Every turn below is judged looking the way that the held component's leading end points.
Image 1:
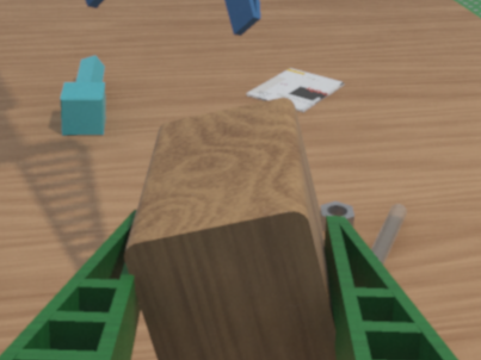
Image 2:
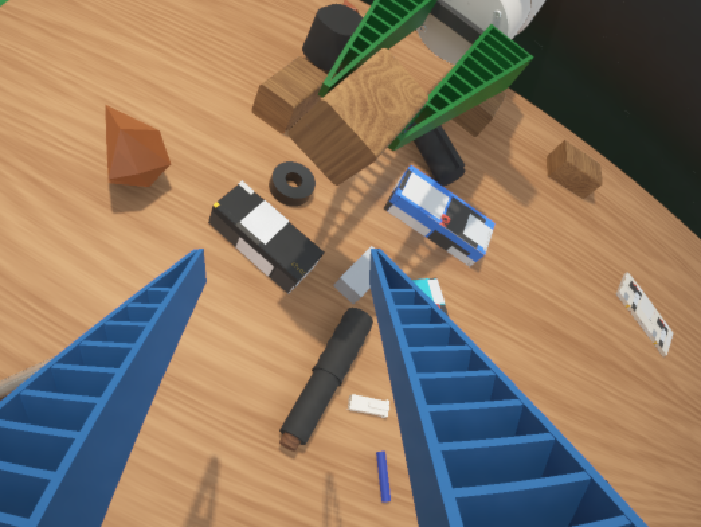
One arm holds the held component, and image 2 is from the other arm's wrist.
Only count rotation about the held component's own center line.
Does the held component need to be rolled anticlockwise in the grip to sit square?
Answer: No

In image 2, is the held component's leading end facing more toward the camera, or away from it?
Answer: Toward
